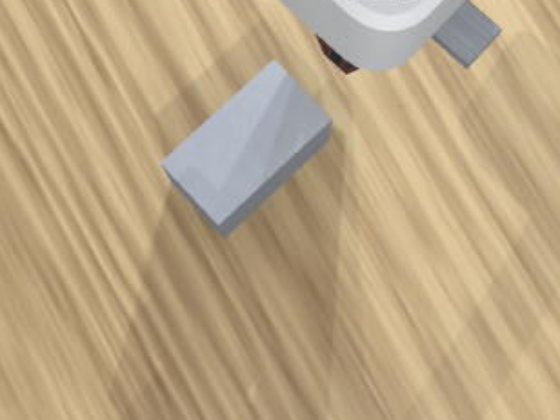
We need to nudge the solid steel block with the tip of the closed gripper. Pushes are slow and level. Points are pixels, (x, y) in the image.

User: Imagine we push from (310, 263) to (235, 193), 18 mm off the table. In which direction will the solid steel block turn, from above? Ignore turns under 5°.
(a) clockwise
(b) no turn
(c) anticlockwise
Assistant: a
